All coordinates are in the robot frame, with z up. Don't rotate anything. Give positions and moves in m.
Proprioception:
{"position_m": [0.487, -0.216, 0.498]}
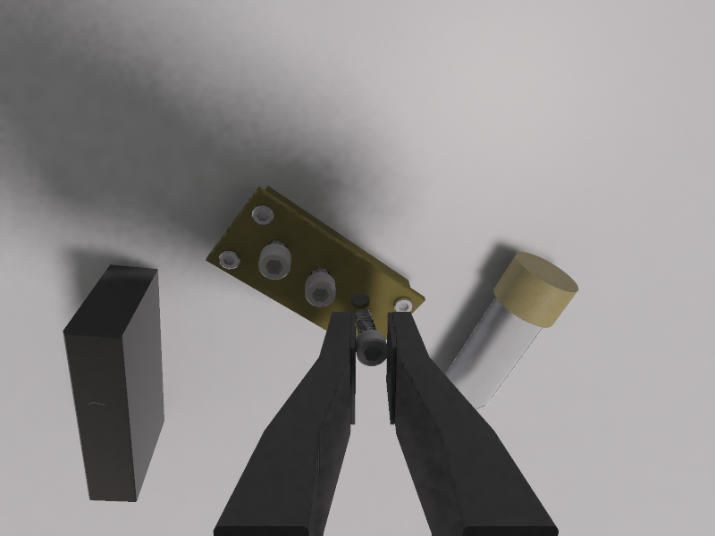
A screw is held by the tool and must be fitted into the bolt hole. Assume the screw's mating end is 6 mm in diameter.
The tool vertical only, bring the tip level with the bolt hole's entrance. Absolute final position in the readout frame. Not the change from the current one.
[0.487, -0.216, 0.494]
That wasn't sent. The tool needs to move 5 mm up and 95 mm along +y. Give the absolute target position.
[0.487, -0.121, 0.503]
